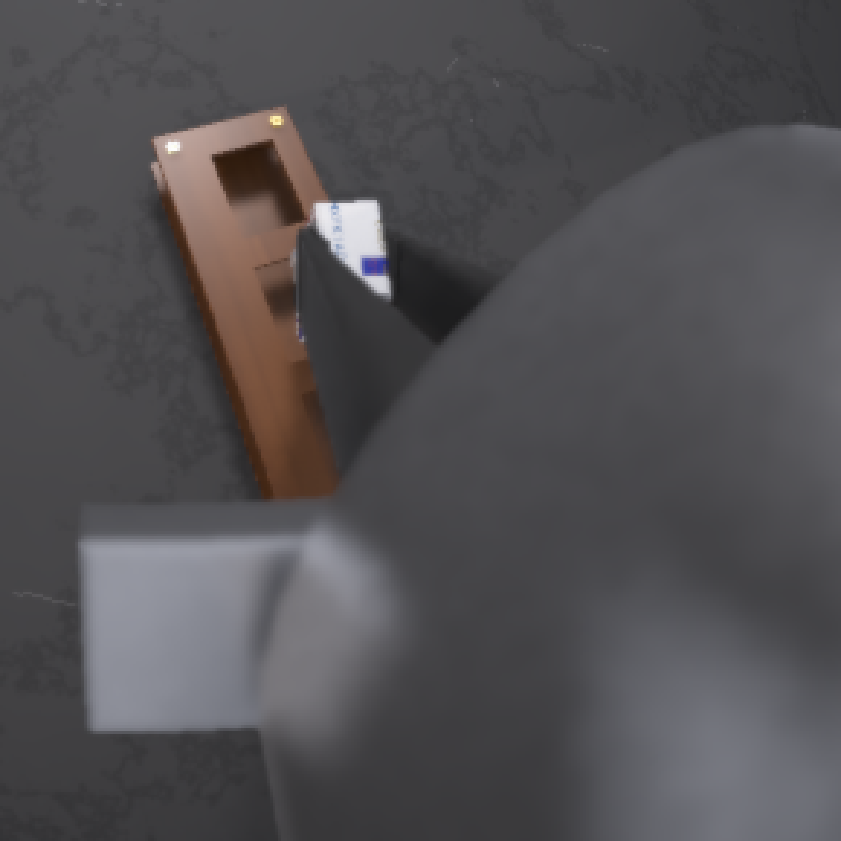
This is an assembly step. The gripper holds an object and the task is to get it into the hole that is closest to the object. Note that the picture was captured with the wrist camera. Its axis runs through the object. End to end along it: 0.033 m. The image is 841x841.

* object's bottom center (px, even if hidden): (322, 299)
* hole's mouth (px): (305, 304)
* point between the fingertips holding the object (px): (340, 264)
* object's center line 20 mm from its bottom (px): (340, 270)
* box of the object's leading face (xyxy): [294, 260, 349, 339]
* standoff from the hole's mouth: 15.2 mm
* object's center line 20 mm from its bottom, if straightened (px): (340, 270)
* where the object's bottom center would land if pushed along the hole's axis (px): (310, 317)
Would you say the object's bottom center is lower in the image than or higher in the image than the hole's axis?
lower
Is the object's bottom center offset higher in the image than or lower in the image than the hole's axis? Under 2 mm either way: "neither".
lower
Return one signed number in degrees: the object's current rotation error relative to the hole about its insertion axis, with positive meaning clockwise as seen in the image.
16
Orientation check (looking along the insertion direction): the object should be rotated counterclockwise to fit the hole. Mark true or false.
True
